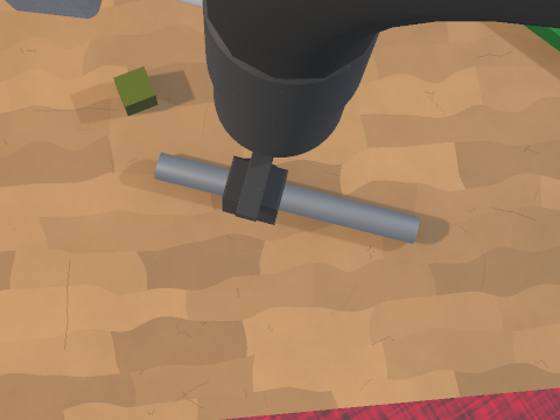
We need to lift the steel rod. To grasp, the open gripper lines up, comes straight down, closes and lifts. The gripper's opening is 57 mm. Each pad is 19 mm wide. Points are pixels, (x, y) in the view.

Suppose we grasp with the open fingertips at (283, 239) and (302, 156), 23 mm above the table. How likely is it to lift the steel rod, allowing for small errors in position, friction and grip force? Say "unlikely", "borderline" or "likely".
unlikely
